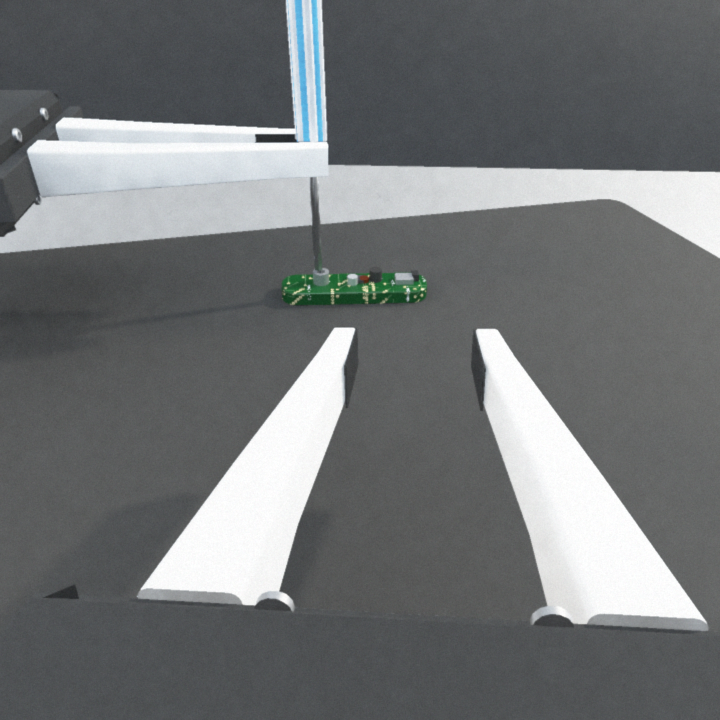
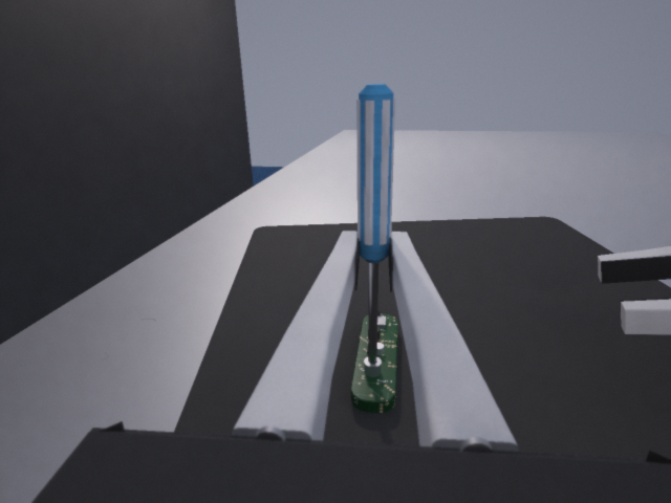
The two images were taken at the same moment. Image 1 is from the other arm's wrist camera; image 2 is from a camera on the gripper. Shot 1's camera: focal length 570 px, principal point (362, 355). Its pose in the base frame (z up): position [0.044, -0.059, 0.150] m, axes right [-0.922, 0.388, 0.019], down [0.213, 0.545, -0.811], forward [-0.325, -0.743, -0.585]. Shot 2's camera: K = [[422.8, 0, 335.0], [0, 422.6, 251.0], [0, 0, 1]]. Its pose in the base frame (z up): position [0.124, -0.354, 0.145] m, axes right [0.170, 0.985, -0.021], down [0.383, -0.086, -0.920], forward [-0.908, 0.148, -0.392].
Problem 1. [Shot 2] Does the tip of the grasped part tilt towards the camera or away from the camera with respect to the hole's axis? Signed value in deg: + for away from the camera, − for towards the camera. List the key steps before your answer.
Tip at (372, 360)
50 mm back along its center line: (373, 269)
If it were straight, that would be at (374, 267)
The difference has a component of 1.2 px towards the camera
At about 0.98 px/mm, that's 1.2 / 0.98 = 1.2 mm
Its top leans asin(1.2 / 50) = 1° that way, so its tip points away from the camera
Answer: 1
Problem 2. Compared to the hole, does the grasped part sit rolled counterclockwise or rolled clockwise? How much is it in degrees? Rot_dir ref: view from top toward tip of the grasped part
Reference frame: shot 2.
Hard to tell from this view: somewhere between 15° clockwise and 14° counterclockwise. I'd look again from closer, or from another side.
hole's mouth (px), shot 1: (321, 271)
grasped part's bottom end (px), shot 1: (318, 269)
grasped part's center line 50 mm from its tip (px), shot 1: (313, 172)
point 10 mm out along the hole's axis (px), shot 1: (320, 253)
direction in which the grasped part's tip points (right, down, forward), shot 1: [0.01, 0.81, 0.59]
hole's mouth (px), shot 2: (372, 361)
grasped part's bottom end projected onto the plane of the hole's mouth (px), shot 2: (372, 363)
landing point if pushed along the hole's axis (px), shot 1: (318, 271)
